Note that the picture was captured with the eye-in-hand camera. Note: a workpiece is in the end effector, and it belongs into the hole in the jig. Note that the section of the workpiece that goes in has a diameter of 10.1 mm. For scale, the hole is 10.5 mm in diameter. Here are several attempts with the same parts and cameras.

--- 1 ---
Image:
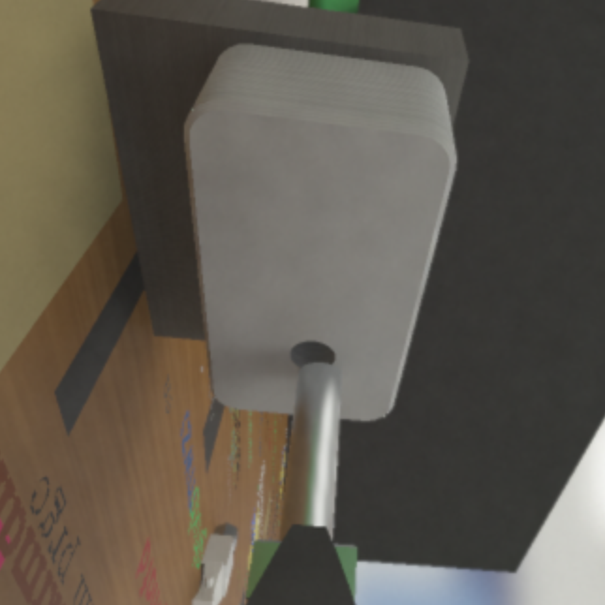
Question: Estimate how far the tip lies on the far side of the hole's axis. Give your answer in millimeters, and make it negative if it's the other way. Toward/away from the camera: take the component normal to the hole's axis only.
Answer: 2.7

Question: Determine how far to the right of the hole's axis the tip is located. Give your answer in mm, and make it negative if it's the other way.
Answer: 2.2

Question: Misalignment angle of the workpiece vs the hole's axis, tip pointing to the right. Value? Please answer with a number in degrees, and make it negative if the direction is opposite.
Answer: -1

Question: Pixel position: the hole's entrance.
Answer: [312, 356]

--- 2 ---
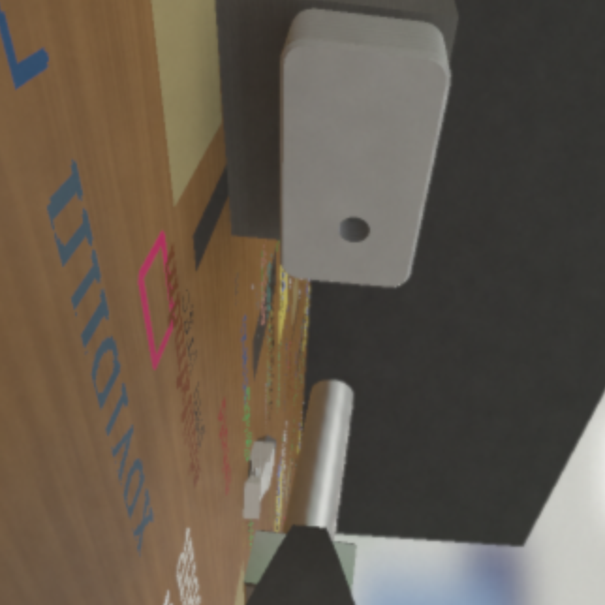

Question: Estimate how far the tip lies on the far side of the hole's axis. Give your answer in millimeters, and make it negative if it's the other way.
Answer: -3.7

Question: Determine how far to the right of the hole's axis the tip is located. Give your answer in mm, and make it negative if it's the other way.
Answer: -2.7

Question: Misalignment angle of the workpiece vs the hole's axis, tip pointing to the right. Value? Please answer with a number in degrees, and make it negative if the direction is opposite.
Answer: 4

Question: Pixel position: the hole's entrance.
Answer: [354, 230]

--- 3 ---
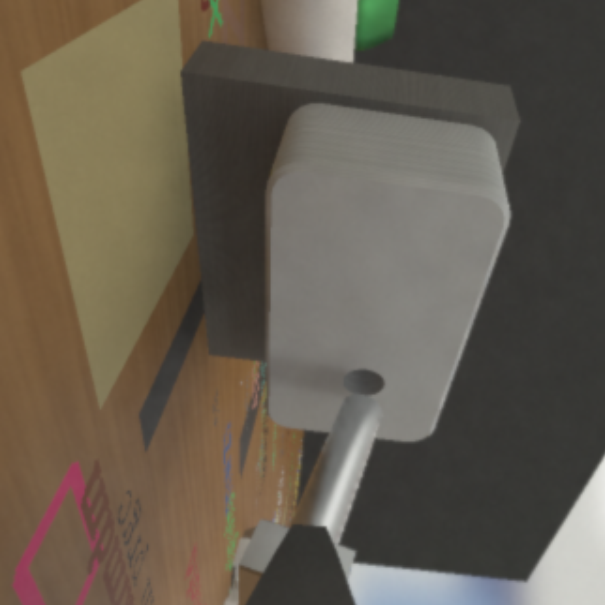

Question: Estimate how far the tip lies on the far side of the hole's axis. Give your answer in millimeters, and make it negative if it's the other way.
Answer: 1.4

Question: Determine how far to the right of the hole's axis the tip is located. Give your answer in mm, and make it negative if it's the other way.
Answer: 0.1

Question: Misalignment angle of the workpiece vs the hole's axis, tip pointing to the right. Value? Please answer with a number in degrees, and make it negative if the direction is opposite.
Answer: 13

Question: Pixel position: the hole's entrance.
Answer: [363, 382]
